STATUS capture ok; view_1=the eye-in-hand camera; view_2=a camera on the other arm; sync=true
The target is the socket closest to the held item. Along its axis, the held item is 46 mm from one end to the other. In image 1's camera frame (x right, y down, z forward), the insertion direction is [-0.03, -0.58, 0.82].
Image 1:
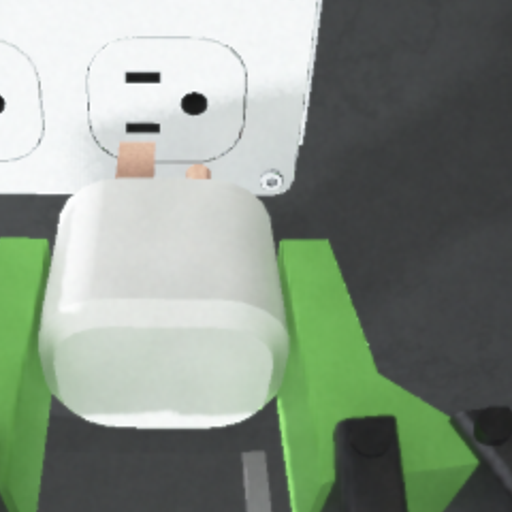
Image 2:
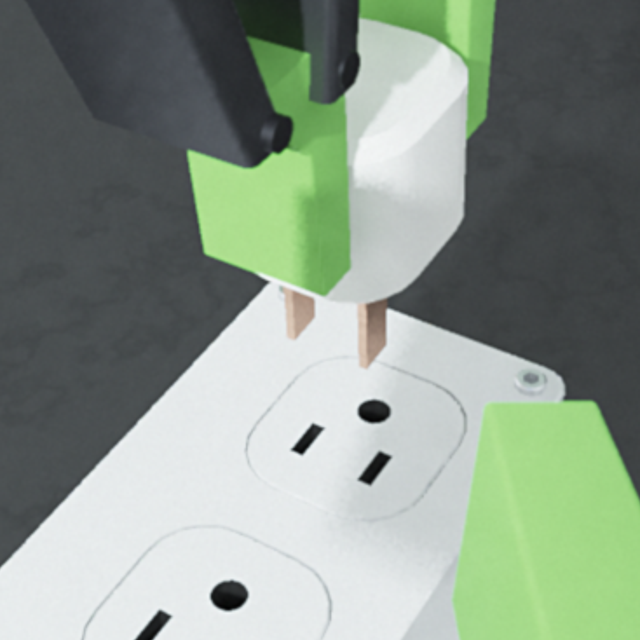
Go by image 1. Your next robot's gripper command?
It's lined up and straight, so push it straight in.
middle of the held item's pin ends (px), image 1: [166, 172]
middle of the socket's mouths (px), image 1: [166, 103]
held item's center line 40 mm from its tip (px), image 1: [163, 347]
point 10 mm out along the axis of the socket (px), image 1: [166, 129]
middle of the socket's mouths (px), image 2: [356, 433]
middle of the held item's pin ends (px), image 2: [353, 323]
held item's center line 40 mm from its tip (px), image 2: [347, 112]
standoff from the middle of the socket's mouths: 25 mm
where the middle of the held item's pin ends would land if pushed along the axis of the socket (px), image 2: [355, 433]
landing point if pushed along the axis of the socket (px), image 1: [166, 103]
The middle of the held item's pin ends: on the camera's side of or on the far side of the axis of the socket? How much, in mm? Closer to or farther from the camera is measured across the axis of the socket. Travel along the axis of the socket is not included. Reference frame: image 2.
0 mm
